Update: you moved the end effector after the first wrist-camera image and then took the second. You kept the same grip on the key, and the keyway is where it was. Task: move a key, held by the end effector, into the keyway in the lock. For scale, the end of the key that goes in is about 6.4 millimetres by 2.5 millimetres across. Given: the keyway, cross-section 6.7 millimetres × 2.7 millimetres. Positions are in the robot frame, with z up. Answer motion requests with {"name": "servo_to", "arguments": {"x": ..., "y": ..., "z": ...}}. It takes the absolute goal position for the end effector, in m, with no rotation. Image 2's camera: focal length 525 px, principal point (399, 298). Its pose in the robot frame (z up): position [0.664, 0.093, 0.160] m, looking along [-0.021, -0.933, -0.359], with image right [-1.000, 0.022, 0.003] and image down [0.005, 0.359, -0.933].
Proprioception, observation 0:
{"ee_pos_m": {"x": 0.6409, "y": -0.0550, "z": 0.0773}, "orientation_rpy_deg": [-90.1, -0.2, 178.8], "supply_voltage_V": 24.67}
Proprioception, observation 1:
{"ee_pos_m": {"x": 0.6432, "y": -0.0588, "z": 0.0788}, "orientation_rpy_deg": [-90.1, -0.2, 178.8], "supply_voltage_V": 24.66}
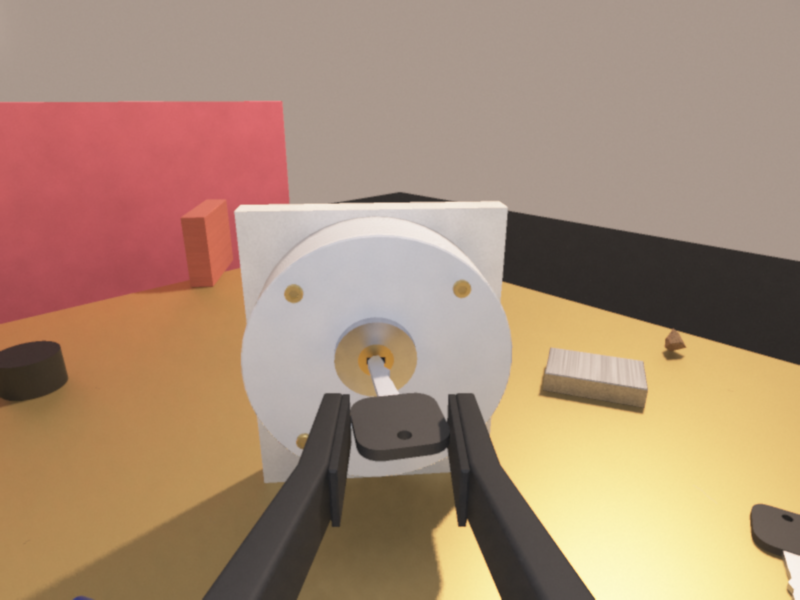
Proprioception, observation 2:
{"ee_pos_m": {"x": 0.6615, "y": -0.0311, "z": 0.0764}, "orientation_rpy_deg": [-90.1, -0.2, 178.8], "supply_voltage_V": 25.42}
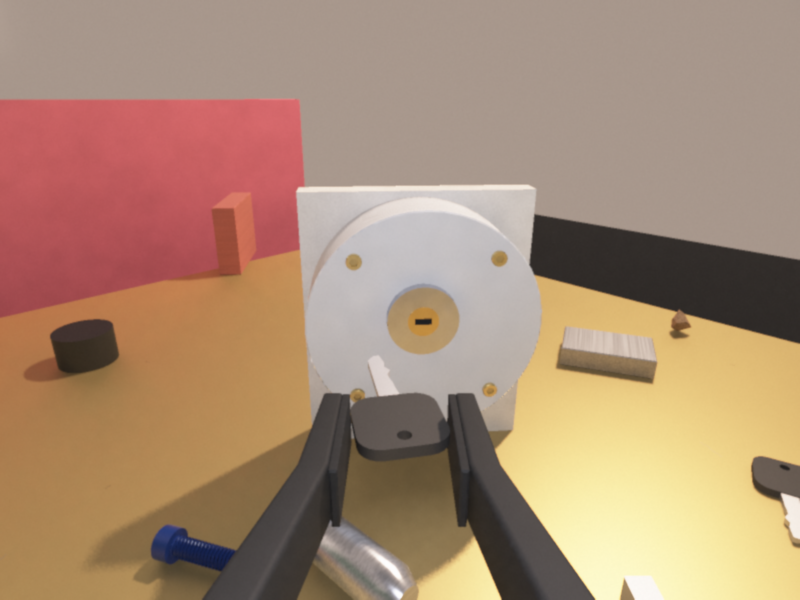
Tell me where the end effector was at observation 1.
{"x": 0.6432, "y": -0.0588, "z": 0.0788}
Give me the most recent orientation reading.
[-90.1, -0.2, 178.8]
